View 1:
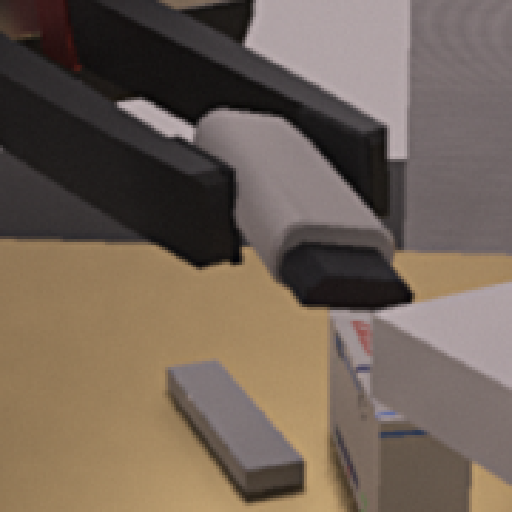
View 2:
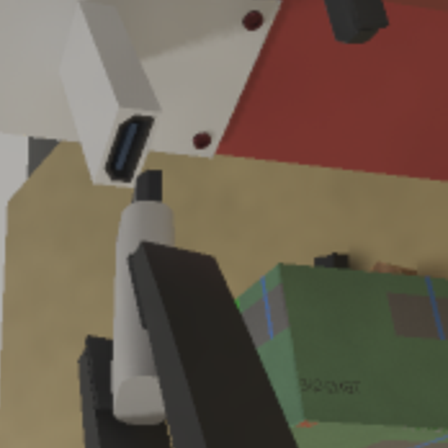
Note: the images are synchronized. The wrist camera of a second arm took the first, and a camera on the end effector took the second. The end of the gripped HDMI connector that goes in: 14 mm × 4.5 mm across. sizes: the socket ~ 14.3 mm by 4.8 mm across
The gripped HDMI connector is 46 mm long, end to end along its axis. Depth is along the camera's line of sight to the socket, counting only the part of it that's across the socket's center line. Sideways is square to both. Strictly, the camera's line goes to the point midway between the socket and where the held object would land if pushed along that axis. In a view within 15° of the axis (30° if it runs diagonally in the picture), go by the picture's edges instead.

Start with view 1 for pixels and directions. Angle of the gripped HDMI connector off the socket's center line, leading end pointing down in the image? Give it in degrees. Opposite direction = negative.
14
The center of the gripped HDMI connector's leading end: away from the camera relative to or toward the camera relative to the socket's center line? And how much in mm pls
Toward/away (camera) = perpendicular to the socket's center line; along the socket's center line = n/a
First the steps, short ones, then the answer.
View 1: leading end at (362, 295), socket at (444, 337)
View 2: leading end at (144, 194), socket at (127, 149)
Let g be the gap along the axis, d the offset away from view 1's camera, and s the offset downward in view 1
s ≈ 0.1 mm
In view 1 it looks 10.7 mm out along the axis: 0.67 g - 0.74 d = 10.7
In view 2 it looks 9.4 mm out along the axis: 0.6 g + 0.8 d + 0.01 s = 9.4
Solving: g = 15.8 mm, d = -0.1 mm
So: Toward, 0.1 mm
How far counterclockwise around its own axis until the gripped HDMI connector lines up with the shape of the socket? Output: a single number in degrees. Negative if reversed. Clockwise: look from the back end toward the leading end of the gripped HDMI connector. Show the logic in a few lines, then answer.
Across its leading end, its midline runs from (357, 312) to (367, 277)
Matched to the socket, that would run from (360, 312) to (363, 277)
So it's rolled about 11° counterclockwise
So: -11
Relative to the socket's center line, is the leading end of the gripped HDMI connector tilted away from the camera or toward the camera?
Toward
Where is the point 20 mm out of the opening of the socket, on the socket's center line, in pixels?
(343, 284)
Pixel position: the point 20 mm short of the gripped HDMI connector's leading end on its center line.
(304, 221)
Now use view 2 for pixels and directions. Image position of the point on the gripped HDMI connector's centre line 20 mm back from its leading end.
(144, 274)
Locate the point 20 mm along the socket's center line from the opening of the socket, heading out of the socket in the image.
(149, 208)
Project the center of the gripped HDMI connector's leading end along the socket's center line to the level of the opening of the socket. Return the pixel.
(127, 148)
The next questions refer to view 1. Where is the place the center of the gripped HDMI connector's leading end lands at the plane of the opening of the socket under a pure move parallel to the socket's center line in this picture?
(443, 338)
